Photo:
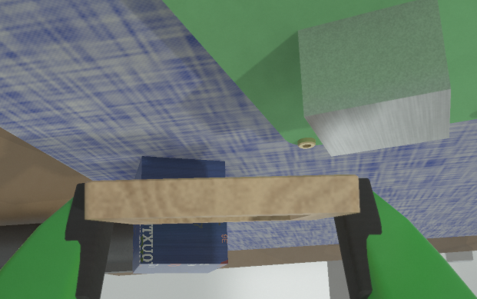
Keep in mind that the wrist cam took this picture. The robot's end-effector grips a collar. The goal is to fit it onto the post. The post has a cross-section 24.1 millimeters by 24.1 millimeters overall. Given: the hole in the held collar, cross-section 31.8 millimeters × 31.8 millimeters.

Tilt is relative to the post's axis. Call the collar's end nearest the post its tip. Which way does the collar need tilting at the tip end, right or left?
Left
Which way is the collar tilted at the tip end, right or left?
Right
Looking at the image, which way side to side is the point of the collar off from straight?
Right
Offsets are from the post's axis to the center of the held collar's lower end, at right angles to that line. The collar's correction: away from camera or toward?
Toward the camera.
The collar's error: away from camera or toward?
Away from the camera.
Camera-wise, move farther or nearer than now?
Nearer
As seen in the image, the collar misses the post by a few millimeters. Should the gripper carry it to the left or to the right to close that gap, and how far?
To the right, 32.2 mm
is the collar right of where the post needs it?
no
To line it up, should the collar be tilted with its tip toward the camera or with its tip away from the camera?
Tilt it 10° with its tip away from the camera.
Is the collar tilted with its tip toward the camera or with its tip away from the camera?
It's tilted 10° with its tip toward the camera.
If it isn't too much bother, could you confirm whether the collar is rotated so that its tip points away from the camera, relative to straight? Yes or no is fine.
No
